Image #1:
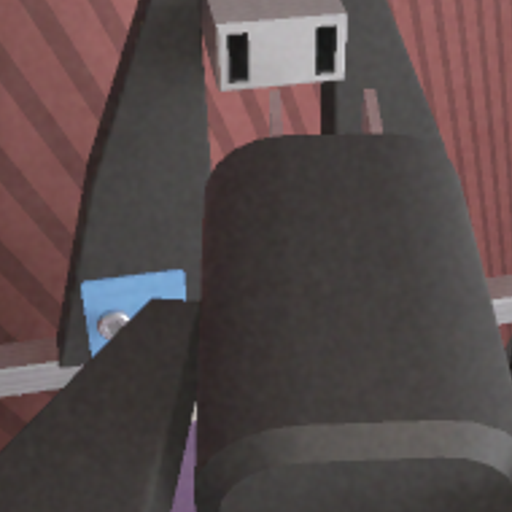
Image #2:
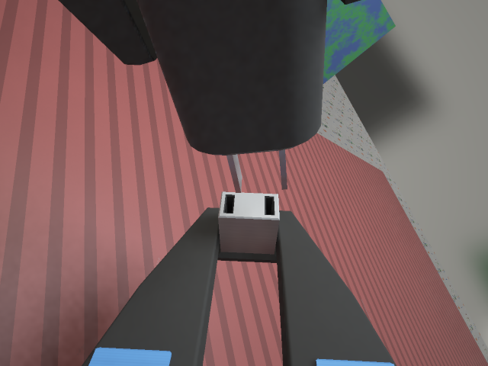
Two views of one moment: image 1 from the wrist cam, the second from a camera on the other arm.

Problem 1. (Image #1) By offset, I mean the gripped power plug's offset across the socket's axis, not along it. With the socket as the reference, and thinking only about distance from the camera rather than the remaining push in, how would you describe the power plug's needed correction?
Closer to the camera

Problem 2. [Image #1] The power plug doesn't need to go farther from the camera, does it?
No, it doesn't.

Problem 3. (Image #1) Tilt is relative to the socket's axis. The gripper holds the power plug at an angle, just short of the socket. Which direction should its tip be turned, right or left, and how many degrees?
Left, 9 degrees

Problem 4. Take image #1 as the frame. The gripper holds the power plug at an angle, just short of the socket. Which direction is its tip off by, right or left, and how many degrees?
Right, 9 degrees

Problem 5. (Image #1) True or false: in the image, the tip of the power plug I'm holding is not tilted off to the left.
True

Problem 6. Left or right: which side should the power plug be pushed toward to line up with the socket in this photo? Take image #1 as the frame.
left
